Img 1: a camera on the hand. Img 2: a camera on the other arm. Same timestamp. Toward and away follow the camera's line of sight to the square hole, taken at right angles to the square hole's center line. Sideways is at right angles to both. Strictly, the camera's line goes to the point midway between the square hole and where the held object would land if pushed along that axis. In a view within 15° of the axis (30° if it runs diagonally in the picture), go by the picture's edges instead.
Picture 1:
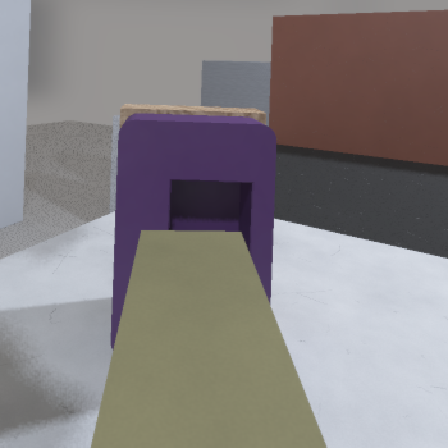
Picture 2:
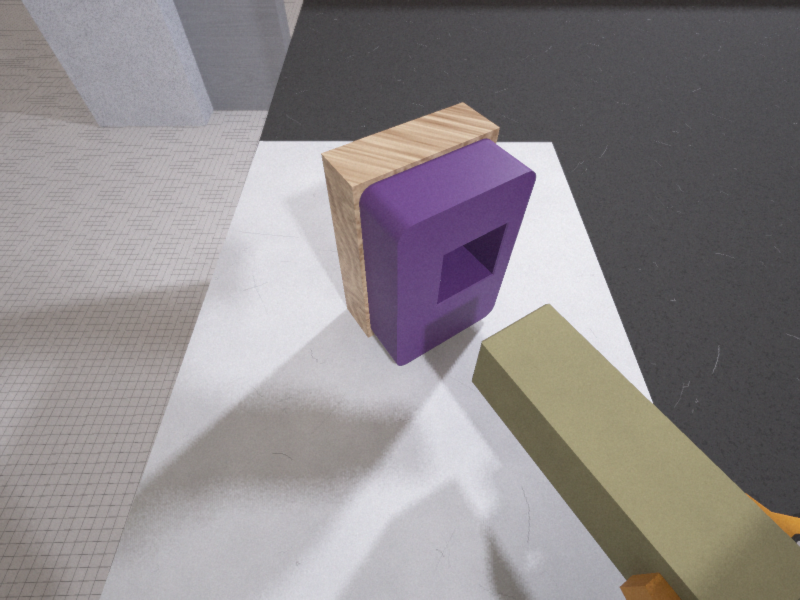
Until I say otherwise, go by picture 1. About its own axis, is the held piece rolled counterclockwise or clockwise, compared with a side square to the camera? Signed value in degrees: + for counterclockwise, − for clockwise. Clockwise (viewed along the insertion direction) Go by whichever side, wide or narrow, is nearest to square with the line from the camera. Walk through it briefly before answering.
Across its tip, its midline runs from (144, 278) to (237, 280)
Square to the camera, that would run from (144, 281) to (237, 277)
So it's rolled about 4° clockwise
So: -4

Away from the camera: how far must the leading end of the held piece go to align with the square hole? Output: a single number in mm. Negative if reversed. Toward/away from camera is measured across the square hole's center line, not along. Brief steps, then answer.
Picture 1: tip at (190, 279), square hole at (210, 222)
Picture 2: tip at (506, 342), square hole at (471, 266)
Let g be the gap along the axis, d the offset away from picture 1's camera, and s the offset to the right in picture 1
s ≈ -14.1 mm
In picture 1 it looks 17.9 mm out along the axis: 0.36 g + 0.93 d + 0.08 s = 17.9
In picture 2 it looks 38.9 mm out along the axis: 0.9 g + 0.42 d + 0.15 s = 38.9
Solving: g = 44.0 mm, d = 3.4 mm
So: -3.4

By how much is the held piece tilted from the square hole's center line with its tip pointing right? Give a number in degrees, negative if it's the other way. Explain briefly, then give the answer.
Tip at (190, 279)
50 mm back along its center line: (196, 368)
If it were straight, that would be at (203, 370)
The difference has a component of 6.4 px left
At about 3.59 px/mm, that's 6.4 / 3.59 = 1.8 mm
Its back end leans asin(1.8 / 50) = 2° that way, so its tip points right
So: 2

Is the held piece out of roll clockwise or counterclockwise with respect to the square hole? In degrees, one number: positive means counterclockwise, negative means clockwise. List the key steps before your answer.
Across its tip, its midline runs from (144, 278) to (237, 280)
Matched to the square hole, that would run from (144, 277) to (237, 281)
So it's rolled about 2° counterclockwise
So: 2

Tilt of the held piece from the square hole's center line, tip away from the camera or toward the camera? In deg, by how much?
away, 1°

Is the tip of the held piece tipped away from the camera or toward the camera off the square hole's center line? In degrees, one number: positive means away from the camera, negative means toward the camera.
1

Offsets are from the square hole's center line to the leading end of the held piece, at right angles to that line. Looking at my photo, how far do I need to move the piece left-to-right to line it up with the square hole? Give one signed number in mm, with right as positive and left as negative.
+14.1 mm

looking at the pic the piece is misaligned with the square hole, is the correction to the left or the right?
to the right
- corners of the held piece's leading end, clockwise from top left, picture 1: (144, 232), (237, 233), (237, 327), (144, 325)
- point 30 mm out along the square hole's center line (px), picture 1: (218, 248)
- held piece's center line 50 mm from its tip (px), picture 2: (583, 428)
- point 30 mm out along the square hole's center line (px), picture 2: (509, 303)
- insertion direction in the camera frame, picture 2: [-0.55, -0.67, 0.49]
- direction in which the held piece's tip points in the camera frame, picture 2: [-0.52, -0.68, 0.51]
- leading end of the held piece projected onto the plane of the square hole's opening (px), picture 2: (451, 283)
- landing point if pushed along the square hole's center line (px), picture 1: (184, 234)
